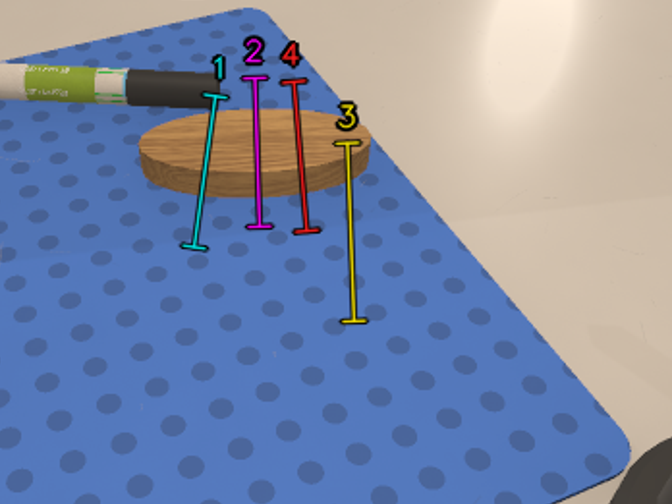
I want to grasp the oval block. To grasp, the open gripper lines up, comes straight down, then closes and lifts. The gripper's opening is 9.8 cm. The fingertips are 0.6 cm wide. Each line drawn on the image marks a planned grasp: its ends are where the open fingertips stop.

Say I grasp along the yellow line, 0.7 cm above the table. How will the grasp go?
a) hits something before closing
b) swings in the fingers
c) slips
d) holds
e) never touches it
a
